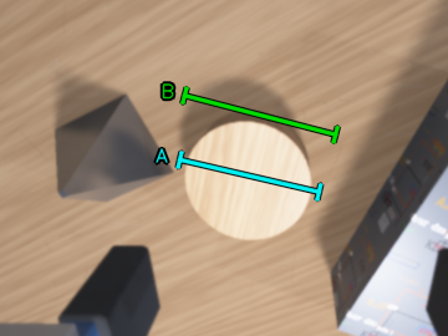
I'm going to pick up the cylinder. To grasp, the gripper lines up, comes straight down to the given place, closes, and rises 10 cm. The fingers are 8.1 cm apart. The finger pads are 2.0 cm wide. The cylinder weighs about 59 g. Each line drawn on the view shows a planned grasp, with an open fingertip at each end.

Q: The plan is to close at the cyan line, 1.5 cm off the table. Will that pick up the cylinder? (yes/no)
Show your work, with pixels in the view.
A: Open fingertips: [179, 159] and [319, 191]
Way in: clear.
The fingers overlap it by 1.2 cm from their tips.
Width at the pads: 6.8 cm
Once gripped, the pads press on it head-on.
Weight: about 59 g
Center of mass: [250, 176], 0.1 cm horizontally from the middle of where it's gripped
The pads can hold that.
Answer: yes
